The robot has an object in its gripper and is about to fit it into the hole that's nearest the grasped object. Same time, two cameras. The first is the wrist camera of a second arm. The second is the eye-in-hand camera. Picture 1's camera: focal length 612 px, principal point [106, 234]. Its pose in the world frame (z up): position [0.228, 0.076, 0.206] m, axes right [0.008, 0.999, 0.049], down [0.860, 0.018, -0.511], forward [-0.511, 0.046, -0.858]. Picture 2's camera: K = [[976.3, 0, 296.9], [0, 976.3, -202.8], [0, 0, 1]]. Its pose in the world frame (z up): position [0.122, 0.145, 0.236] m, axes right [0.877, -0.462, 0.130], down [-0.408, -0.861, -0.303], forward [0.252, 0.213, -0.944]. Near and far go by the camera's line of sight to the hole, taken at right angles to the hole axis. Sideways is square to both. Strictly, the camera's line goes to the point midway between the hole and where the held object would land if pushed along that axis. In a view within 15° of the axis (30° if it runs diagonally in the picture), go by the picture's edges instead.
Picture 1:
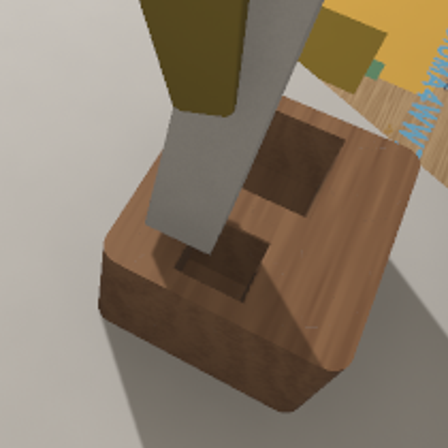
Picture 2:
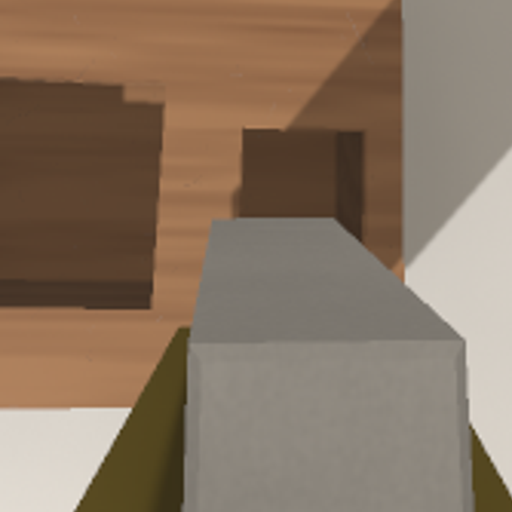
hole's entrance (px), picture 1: [223, 255]
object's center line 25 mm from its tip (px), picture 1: [207, 163]
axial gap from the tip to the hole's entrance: 3 mm
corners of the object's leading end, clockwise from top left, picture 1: [173, 182], [229, 207], [206, 252], [148, 225]
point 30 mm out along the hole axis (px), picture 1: [247, 200]
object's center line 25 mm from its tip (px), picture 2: [278, 309]
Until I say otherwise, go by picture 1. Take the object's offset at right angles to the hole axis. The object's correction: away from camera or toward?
Toward the camera.
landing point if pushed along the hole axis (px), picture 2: [270, 281]
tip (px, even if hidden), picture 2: [272, 283]
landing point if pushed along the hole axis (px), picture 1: [187, 221]
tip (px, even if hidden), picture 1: [189, 216]
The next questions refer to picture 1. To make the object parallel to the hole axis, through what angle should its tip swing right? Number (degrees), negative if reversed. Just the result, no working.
1
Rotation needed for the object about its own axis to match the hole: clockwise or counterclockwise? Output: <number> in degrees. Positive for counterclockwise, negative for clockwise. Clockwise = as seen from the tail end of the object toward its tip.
-2
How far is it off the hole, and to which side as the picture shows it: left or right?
14 mm to the left
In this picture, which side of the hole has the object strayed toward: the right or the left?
It has strayed toward the left.
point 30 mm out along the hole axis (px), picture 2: [329, 210]
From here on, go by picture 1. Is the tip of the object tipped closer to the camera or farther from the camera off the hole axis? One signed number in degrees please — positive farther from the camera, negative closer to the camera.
-4
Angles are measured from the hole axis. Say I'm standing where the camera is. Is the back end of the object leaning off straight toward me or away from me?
Away
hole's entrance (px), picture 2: [303, 194]
